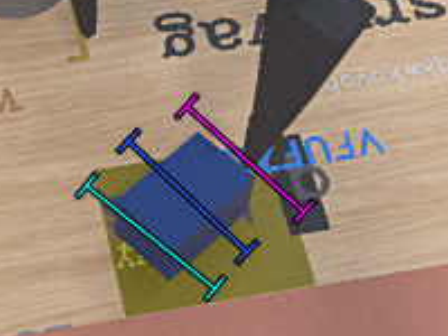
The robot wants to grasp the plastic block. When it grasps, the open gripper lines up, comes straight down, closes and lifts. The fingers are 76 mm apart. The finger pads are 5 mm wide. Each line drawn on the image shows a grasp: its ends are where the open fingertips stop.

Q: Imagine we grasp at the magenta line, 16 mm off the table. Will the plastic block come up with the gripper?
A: No.
